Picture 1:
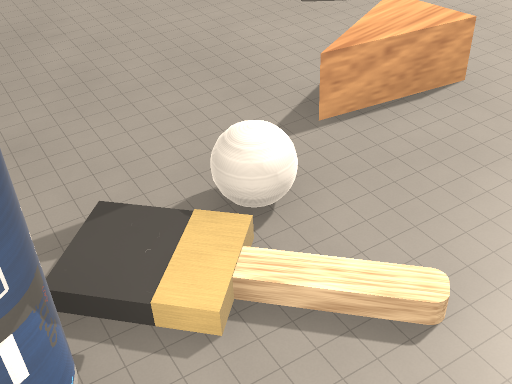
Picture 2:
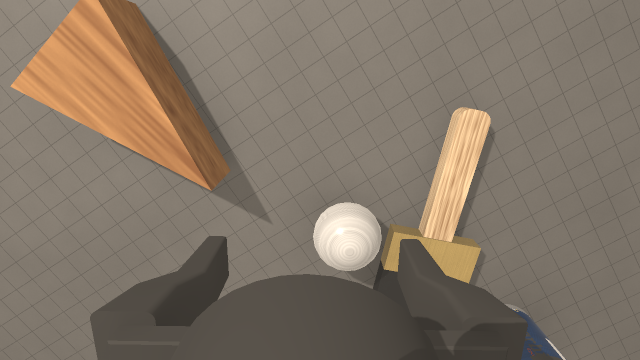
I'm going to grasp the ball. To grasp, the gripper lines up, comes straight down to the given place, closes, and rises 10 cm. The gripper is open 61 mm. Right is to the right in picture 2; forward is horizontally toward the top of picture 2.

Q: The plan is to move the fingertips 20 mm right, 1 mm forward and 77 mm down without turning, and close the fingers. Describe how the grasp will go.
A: The fingers miss it, and close on air.

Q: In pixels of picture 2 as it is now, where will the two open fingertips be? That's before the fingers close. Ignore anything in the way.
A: (297, 189) and (407, 191)
